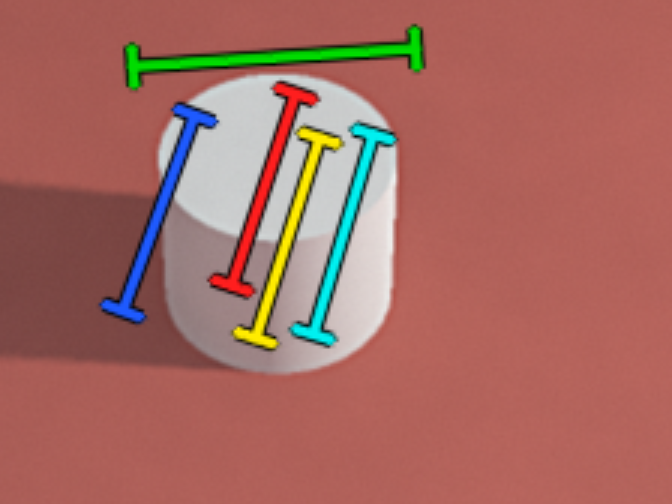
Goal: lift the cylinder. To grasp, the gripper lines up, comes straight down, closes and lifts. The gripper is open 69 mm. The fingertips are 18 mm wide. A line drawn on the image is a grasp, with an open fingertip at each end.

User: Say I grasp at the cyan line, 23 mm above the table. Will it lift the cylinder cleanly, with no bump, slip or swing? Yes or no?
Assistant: Yes
